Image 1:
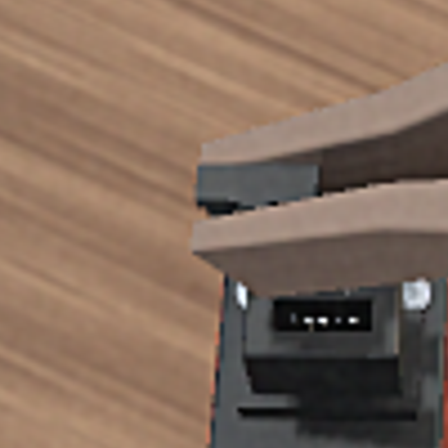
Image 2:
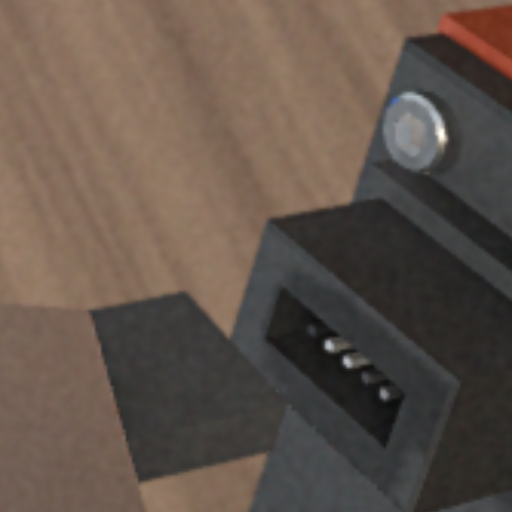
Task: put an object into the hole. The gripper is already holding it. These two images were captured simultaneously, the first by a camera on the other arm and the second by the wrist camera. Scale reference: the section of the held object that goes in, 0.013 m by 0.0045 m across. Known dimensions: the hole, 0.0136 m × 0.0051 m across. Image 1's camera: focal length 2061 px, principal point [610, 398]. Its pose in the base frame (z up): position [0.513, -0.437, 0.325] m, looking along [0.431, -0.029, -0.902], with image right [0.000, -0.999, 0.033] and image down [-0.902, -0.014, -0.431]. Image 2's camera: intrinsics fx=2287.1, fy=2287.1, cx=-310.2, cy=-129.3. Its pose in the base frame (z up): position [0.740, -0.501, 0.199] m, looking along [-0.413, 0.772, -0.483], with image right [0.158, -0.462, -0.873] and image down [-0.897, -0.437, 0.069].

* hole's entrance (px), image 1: [322, 314]
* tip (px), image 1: [300, 285]
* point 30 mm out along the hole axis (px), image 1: [299, 199]
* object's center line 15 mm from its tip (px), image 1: [279, 234]
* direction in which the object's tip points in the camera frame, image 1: [0.04, 0.37, 0.93]
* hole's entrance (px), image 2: [332, 365]
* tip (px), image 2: [231, 368]
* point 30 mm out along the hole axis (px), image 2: [11, 440]
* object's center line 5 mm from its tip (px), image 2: [175, 380]
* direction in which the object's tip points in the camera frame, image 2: [0.91, -0.09, 0.40]
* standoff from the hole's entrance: 8 mm
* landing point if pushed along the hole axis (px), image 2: [314, 349]
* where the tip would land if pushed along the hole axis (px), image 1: [307, 314]
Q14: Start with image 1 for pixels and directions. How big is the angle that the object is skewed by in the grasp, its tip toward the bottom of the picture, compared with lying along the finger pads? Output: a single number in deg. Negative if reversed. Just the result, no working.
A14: 1
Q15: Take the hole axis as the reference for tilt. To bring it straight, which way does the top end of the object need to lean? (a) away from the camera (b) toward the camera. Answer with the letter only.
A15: a
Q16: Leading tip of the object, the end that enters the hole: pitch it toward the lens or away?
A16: Toward the lens
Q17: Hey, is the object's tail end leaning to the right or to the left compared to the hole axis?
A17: left
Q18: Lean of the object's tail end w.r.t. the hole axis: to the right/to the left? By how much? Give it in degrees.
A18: 5 degrees left
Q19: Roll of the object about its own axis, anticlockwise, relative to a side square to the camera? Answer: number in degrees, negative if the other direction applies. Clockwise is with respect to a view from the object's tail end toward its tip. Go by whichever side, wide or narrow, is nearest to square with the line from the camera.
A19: -27
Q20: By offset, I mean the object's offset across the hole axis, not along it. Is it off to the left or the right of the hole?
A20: left
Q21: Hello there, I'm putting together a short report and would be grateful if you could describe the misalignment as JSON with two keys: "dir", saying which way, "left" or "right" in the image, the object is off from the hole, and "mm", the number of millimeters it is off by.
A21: {"dir": "left", "mm": 2}
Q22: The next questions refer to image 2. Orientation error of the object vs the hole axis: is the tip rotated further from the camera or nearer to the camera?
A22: nearer
